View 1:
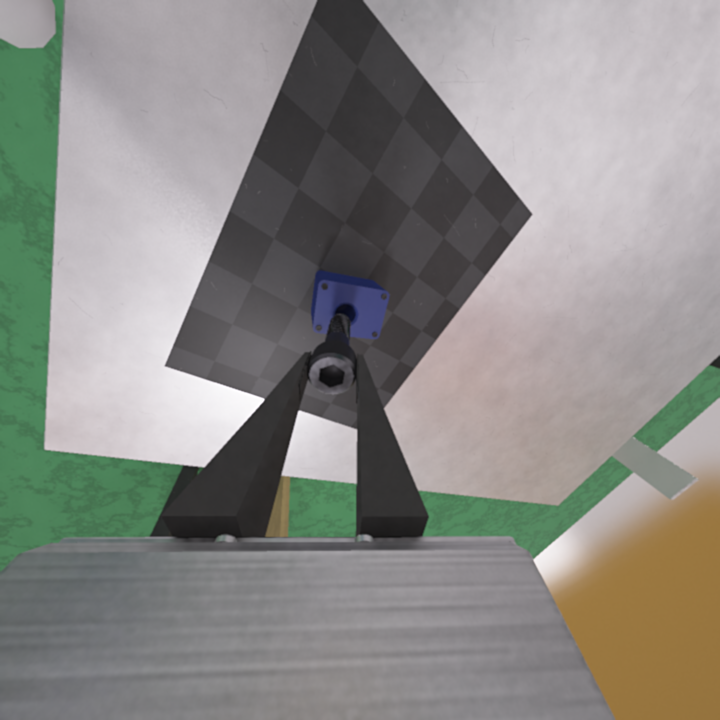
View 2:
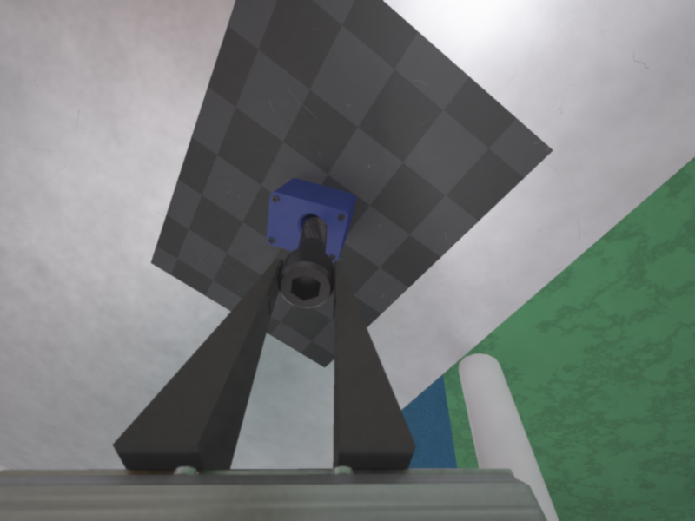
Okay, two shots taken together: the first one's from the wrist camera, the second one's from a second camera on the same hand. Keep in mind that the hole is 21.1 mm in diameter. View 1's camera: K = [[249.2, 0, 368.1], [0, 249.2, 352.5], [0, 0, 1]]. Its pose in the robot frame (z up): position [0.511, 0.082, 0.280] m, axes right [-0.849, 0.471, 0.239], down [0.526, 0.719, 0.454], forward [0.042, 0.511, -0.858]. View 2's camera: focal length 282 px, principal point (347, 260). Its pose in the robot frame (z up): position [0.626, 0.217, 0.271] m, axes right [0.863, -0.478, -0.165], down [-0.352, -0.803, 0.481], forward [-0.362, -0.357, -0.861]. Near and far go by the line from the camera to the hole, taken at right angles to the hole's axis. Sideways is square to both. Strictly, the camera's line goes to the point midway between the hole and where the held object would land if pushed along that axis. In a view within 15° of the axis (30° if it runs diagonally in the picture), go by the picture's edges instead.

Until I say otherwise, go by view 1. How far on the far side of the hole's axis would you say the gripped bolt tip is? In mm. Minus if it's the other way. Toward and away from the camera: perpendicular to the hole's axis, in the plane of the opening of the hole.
1.2

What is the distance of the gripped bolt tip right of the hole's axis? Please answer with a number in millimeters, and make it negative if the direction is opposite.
-7.9

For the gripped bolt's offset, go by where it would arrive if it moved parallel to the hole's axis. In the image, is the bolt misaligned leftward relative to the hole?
Yes

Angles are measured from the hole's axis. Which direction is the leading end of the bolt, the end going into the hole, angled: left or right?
right

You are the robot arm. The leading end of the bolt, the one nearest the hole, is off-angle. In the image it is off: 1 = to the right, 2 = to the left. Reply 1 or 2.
1
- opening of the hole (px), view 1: (345, 315)
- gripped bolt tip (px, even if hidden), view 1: (340, 323)
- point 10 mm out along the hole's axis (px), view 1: (347, 318)
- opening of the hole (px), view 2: (311, 226)
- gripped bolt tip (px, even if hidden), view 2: (315, 227)
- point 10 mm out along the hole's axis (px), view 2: (308, 231)
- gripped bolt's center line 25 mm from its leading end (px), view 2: (313, 240)
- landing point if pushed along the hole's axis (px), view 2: (318, 222)
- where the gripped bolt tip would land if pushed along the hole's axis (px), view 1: (338, 319)
